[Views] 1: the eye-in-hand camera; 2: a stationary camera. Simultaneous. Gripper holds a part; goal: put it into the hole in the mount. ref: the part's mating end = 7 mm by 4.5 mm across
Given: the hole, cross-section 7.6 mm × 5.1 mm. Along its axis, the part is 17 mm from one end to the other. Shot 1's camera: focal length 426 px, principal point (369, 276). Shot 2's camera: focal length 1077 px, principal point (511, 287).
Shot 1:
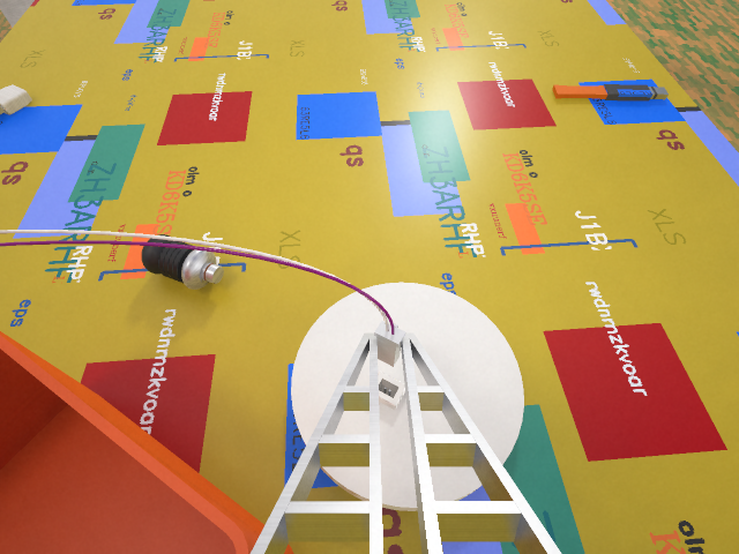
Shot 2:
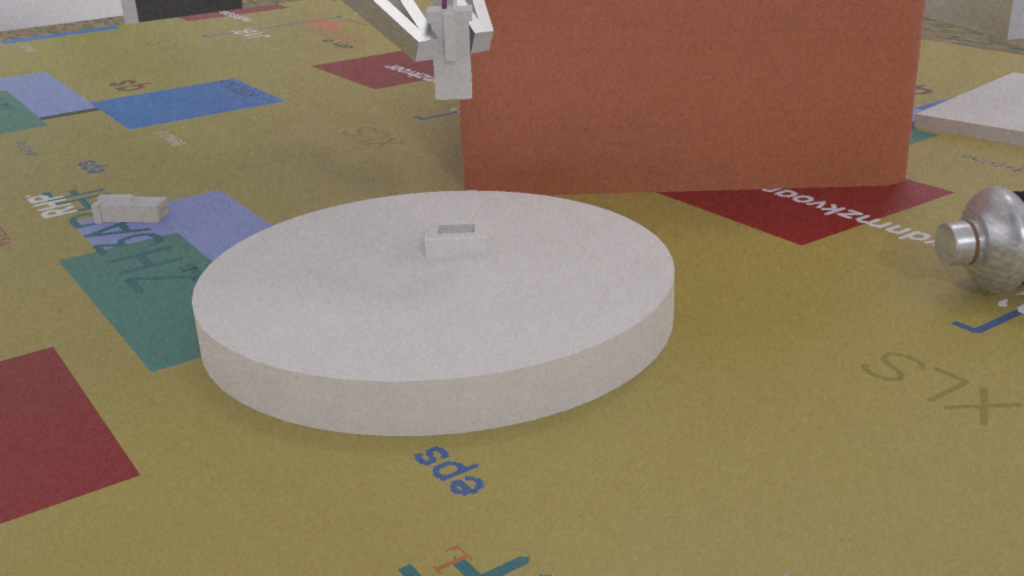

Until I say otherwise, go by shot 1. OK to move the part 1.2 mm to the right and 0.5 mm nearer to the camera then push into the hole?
Not yet. Swing the part's upper end 3 degrees nearer to the camera, pivoting on its lower end. Then make that move, and push it straight in.

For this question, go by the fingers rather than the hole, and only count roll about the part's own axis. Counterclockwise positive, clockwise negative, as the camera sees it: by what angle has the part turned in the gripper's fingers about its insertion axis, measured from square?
-29°

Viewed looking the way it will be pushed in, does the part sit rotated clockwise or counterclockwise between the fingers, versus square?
clockwise
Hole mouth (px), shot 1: (387, 388)
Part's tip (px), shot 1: (387, 357)
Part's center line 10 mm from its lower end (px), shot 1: (388, 343)
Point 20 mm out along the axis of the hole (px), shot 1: (389, 368)
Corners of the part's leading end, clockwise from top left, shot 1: (381, 348), (399, 357), (393, 367), (375, 358)
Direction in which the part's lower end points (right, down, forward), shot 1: [-0.02, 0.61, 0.79]
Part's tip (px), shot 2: (454, 96)
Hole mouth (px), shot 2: (456, 228)
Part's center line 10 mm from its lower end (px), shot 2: (451, 46)
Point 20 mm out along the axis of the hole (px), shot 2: (450, 134)
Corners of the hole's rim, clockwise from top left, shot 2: (438, 225), (474, 223), (474, 232), (437, 233)
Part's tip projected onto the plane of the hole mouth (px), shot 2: (462, 228)
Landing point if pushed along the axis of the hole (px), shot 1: (384, 386)

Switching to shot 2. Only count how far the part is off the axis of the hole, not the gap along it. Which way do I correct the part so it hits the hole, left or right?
left

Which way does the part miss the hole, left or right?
right

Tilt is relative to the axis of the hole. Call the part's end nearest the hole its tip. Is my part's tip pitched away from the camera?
Yes.

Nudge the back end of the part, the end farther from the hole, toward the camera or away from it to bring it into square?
Away from it
